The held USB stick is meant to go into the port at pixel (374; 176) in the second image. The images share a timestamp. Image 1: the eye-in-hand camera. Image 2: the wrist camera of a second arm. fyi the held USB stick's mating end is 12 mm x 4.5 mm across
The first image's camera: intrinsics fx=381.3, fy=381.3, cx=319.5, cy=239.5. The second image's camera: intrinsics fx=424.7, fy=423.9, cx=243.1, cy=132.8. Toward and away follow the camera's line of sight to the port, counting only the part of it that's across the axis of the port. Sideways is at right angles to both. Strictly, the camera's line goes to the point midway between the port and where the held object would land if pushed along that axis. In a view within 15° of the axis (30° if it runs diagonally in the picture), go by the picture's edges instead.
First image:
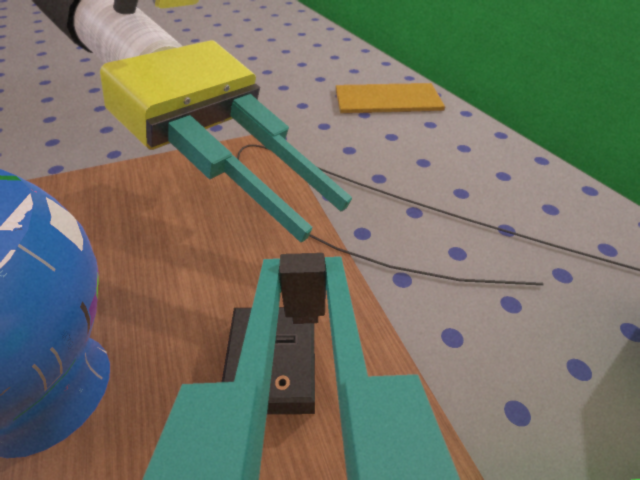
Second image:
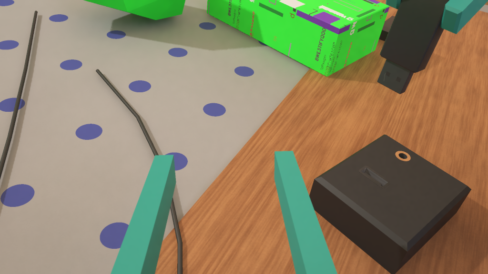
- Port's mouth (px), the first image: (284,339)
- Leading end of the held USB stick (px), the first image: (305,319)
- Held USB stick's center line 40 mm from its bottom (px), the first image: (303,275)
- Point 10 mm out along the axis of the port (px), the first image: (283,330)
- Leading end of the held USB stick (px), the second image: (390,87)
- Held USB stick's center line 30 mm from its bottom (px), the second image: (419,22)
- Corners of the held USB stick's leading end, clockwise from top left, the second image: (376,81), (381,79), (404,92), (400,94)
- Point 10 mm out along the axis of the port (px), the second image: (380,161)
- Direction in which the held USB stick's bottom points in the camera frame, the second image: [-0.19, 0.81, 0.56]
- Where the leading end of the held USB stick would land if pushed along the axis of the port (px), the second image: (365,152)
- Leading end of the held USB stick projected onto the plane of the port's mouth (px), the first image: (307,357)

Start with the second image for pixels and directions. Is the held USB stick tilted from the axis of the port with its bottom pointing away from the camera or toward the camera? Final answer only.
Toward

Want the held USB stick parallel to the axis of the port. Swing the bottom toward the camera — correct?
No

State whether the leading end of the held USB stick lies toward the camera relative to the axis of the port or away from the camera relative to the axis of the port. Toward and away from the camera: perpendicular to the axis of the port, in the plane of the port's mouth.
Away

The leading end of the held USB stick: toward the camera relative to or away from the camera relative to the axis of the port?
Away

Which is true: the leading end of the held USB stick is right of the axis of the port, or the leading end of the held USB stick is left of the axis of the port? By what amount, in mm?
Left, 8 mm

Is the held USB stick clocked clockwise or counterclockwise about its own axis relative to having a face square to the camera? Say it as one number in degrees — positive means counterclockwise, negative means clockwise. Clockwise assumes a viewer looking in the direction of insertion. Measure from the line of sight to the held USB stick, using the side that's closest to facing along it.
-20

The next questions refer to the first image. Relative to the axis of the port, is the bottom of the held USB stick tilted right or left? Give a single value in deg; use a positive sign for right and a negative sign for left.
1
